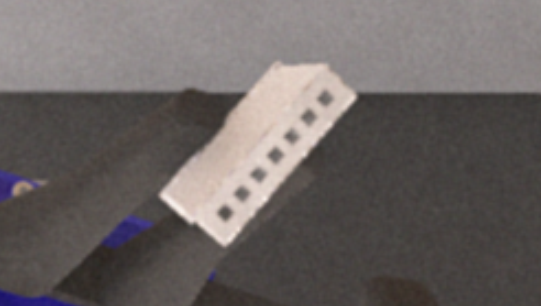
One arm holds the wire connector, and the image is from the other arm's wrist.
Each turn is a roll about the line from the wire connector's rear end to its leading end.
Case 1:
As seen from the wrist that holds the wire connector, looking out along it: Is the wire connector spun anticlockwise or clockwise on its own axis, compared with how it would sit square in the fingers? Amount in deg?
21 degrees anticlockwise
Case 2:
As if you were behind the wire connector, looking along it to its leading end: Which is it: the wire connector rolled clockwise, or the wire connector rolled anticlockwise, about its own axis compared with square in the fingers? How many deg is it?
21 degrees anticlockwise
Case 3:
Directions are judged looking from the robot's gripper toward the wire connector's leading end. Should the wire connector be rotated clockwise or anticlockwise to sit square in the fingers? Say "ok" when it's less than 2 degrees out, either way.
Clockwise
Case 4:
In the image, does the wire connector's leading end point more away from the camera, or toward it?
Toward
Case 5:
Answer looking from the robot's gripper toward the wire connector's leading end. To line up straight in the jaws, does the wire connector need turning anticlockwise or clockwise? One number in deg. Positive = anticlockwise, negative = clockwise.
-21
